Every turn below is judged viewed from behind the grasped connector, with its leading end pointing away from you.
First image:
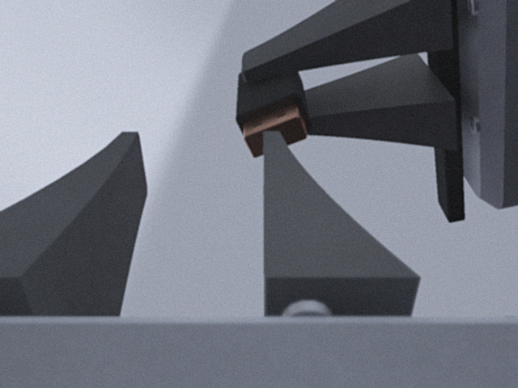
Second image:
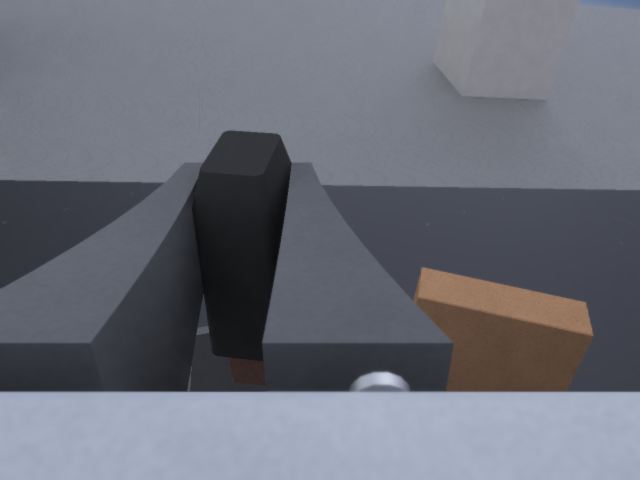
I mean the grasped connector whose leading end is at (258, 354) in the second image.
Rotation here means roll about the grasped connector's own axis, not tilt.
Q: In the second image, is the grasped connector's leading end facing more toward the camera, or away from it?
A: Away
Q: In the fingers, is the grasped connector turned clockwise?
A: Yes
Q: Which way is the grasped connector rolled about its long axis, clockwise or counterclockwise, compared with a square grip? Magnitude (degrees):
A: 9° clockwise
